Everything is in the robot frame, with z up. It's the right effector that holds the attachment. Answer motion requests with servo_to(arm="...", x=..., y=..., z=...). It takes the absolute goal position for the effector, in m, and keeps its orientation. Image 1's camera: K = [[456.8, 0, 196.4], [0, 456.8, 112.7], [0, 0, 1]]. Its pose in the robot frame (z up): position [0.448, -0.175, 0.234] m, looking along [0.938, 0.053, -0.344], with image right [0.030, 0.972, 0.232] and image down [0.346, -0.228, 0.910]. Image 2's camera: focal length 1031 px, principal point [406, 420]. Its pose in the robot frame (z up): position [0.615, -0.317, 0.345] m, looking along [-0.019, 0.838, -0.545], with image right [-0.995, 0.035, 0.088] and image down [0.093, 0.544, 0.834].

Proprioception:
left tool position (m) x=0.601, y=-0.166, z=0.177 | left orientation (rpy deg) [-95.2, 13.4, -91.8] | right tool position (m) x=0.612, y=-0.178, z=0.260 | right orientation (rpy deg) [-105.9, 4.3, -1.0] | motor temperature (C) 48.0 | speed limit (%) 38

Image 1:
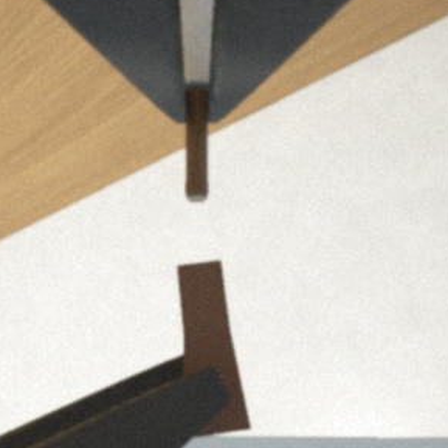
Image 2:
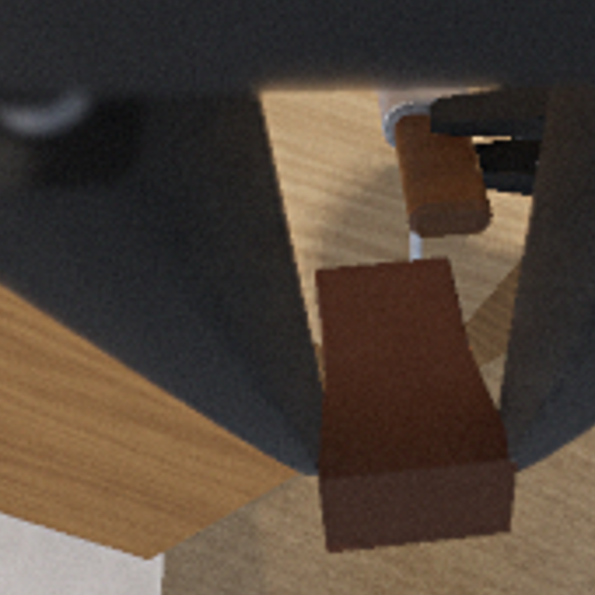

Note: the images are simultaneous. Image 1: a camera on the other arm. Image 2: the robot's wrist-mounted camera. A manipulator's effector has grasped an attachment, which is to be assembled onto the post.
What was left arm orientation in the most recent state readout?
[-95.2, 13.4, -91.8]
